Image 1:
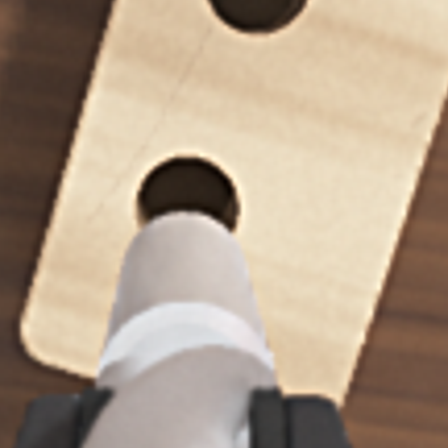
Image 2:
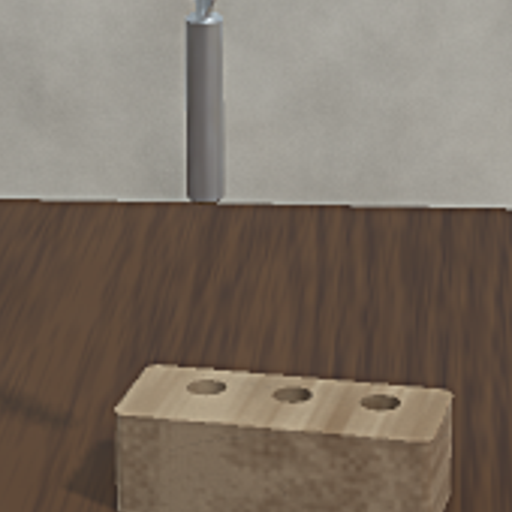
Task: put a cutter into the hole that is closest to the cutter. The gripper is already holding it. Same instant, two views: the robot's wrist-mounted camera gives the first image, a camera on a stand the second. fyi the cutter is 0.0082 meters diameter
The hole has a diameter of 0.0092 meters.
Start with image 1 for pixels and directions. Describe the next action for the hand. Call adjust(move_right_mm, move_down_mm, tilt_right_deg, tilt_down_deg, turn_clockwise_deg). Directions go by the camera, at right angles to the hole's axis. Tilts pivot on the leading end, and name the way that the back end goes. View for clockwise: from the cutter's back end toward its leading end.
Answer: adjust(0.4, 0.3, 0, 0, 0)
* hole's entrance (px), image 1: (187, 208)
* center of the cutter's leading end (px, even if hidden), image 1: (184, 274)
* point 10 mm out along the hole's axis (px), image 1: (187, 221)
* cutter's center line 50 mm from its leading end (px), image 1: (187, 434)
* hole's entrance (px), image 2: (206, 387)
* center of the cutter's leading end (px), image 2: (205, 199)
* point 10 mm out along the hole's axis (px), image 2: (205, 346)
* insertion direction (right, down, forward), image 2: [-0.01, 0.94, 0.35]
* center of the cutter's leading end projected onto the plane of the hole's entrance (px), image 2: (207, 386)
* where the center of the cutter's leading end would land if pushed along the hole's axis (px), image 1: (183, 204)
